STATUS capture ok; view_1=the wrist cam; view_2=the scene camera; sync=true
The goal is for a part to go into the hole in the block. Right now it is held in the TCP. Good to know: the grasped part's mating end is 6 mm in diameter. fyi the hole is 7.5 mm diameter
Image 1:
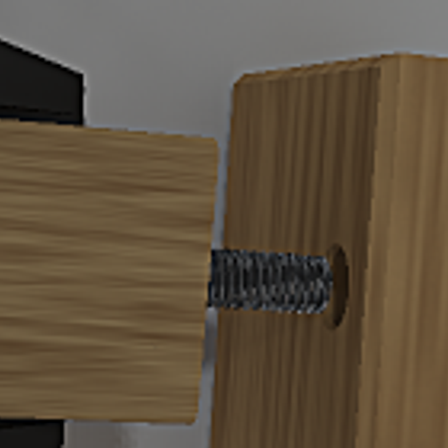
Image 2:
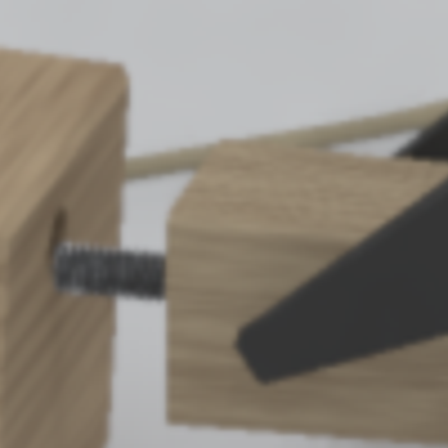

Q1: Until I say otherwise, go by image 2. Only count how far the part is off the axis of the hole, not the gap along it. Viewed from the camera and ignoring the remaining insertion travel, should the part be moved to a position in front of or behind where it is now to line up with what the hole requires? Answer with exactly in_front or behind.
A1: in_front
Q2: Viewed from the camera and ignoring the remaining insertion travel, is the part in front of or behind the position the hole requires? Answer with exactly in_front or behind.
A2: behind
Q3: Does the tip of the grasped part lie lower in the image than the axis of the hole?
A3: yes
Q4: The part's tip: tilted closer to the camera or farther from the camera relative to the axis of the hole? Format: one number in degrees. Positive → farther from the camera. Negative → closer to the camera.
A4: 2.3
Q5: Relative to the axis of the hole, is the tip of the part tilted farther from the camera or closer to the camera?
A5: farther
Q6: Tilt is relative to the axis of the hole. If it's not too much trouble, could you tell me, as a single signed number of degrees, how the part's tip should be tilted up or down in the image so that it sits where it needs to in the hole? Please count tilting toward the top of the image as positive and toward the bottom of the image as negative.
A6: +2.8°
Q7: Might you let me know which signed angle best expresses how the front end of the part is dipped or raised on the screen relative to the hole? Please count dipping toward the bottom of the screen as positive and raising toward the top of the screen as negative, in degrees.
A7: +2.8°
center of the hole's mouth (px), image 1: (333, 287)
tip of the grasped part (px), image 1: (321, 284)
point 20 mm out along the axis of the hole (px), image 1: (127, 277)
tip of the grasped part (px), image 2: (58, 266)
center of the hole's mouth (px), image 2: (57, 244)
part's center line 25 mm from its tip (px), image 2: (272, 287)
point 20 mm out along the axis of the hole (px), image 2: (228, 269)
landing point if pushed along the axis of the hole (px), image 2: (56, 266)
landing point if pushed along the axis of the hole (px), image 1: (324, 285)
